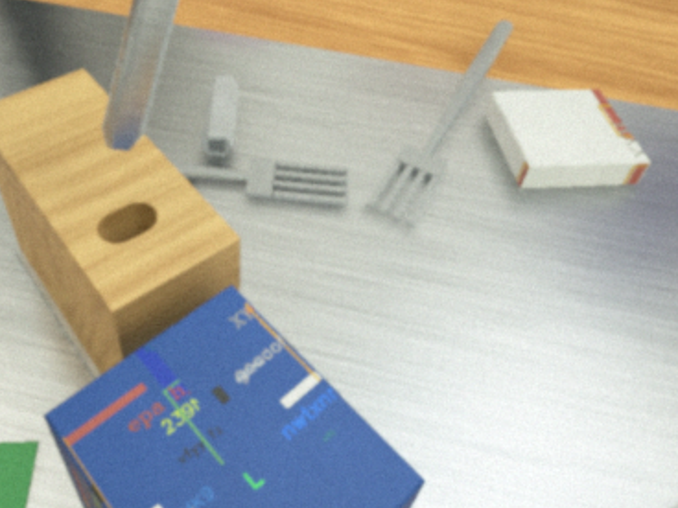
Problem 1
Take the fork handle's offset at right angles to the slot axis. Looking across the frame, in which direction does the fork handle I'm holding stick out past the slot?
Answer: To the right.
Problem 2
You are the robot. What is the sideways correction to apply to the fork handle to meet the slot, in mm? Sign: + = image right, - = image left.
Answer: -1 mm
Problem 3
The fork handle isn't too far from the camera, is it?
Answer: Yes, it is.
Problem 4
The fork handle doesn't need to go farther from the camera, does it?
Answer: No, it doesn't.
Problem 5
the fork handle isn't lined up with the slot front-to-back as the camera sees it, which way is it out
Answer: back, away from the camera
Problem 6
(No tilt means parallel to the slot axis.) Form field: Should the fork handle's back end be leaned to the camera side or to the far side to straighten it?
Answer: The back end should be leaned 20° to the camera side.
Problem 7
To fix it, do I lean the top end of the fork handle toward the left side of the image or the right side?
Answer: Left side
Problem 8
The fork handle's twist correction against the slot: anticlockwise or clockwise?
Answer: The twist correction is anticlockwise.
